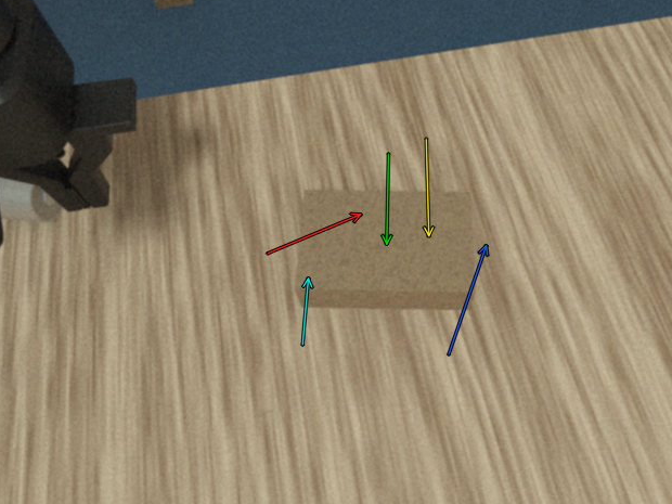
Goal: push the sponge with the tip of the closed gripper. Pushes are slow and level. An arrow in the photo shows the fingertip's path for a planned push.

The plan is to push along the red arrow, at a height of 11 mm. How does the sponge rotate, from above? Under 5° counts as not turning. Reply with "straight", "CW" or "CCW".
CW

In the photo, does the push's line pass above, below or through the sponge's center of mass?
Above it

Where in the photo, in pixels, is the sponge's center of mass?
(386, 249)

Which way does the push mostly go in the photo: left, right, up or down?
right

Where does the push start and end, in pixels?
From (267, 253) to (360, 214)
